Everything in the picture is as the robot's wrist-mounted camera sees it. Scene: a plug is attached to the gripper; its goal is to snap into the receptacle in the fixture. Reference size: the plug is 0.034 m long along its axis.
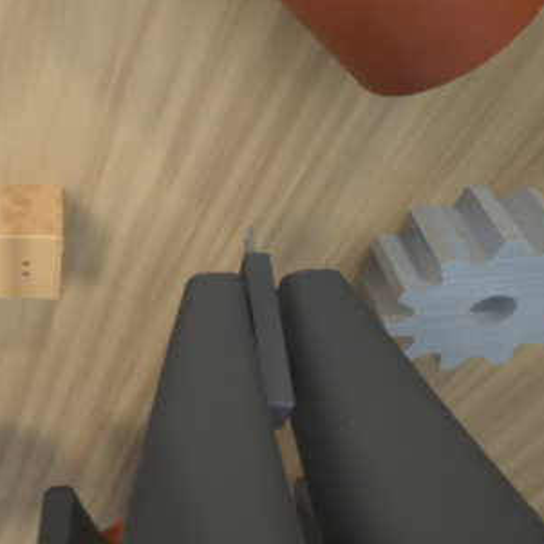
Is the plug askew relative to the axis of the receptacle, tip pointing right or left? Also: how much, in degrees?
right, 5°

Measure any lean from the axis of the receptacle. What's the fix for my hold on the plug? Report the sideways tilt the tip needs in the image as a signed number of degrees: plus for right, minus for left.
-5°

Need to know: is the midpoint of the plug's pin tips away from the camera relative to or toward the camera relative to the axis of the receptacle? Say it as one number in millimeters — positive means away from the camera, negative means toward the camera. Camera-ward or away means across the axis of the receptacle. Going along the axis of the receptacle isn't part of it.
-9.7

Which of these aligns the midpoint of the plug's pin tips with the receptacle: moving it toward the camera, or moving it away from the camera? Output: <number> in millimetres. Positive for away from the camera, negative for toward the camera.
9.7

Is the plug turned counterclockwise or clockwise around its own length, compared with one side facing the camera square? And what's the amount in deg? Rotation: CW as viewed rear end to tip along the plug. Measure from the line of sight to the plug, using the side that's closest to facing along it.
Hard to tell from this view: somewhere between 25° clockwise and 7° counterclockwise. I'd look again from closer, or from another side.

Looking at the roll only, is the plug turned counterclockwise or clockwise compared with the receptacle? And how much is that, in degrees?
Hard to tell from this view: probably between 9° clockwise and 23° counterclockwise. I'd look again from closer, or from another side.
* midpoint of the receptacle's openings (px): [26, 269]
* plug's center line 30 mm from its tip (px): [270, 392]
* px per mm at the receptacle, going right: 5.3
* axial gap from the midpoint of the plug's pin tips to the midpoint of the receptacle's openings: 8.0 mm
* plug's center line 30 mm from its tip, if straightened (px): [294, 389]
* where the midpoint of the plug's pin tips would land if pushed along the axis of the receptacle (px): [238, 202]
